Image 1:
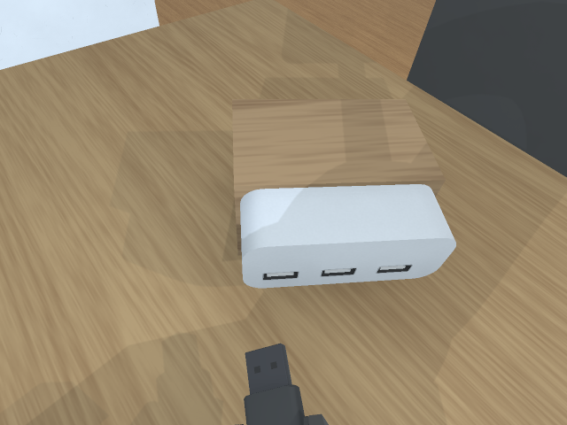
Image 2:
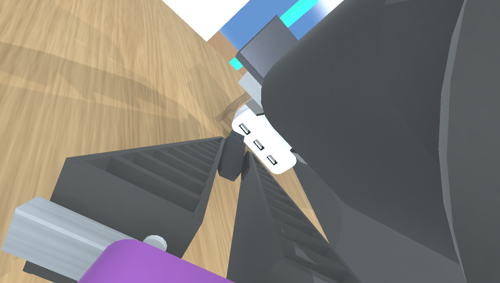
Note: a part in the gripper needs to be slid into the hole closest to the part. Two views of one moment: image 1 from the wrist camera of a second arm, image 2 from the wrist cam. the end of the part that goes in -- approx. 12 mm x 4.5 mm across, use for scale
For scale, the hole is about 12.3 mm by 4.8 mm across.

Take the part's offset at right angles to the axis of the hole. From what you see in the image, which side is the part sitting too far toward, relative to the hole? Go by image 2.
The left
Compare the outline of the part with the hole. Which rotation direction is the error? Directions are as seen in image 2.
Counterclockwise
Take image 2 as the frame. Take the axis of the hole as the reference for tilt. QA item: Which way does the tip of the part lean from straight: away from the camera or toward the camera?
The tip leans 7° toward the camera.
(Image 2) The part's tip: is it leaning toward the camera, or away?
toward
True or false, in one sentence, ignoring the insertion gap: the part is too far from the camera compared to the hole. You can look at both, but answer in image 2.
False, it is not too far from the camera.
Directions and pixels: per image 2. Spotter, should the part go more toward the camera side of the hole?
No
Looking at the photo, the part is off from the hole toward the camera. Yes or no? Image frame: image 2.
Yes
